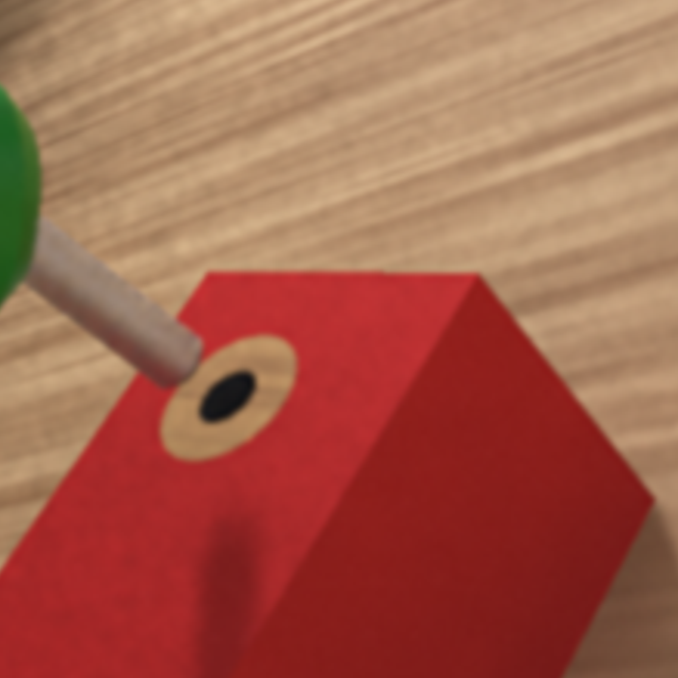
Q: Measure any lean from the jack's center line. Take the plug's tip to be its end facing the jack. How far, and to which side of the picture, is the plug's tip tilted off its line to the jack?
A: 10° to the right
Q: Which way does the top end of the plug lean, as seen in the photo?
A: Left
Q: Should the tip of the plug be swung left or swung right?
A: It should be swung left.
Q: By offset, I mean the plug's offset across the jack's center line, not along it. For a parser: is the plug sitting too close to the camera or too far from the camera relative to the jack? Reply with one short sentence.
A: It is too close to the camera.
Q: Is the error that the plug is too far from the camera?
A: No
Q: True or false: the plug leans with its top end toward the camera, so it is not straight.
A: False
